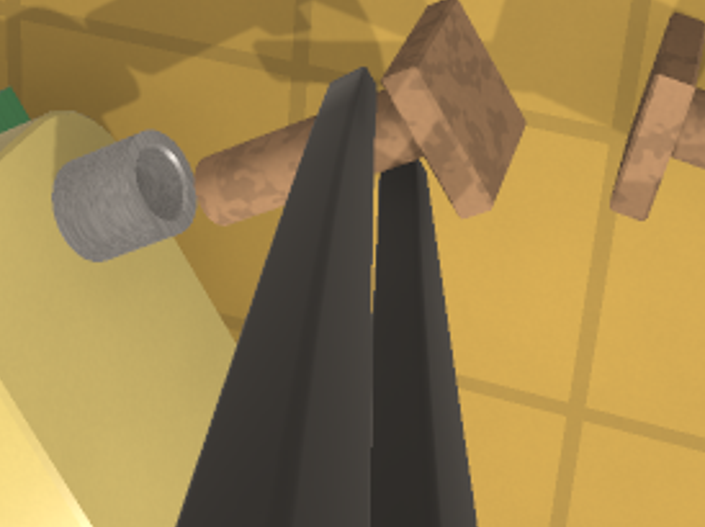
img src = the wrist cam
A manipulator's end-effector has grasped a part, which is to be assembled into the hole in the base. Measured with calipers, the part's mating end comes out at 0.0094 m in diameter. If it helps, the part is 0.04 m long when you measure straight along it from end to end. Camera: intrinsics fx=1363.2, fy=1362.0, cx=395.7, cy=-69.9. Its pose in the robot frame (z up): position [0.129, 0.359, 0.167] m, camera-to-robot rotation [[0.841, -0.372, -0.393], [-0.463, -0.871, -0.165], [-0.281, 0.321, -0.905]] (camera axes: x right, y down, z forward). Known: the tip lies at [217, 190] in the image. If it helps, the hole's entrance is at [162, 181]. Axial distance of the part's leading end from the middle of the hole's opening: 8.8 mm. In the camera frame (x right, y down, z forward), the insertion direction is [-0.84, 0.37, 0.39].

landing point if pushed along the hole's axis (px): [165, 210]
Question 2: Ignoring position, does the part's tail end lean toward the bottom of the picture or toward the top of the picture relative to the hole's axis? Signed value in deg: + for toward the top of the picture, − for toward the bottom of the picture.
-0.6
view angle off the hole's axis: 54.0°
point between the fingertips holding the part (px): [378, 124]
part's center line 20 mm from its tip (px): [341, 145]
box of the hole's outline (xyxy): [138, 147, 185, 217]
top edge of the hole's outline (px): [150, 147]
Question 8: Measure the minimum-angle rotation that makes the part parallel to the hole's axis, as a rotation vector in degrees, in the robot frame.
[0, 2, 0]
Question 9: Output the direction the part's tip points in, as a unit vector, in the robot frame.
[-1.00, 0.00, -0.04]
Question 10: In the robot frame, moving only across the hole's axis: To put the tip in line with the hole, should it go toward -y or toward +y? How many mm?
3.1 mm +y
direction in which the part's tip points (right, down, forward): [-0.83, 0.36, 0.43]
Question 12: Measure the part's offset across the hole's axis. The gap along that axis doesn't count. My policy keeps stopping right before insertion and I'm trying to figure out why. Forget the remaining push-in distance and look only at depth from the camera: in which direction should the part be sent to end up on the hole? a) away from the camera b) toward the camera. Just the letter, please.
a
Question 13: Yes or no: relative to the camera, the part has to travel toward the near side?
No
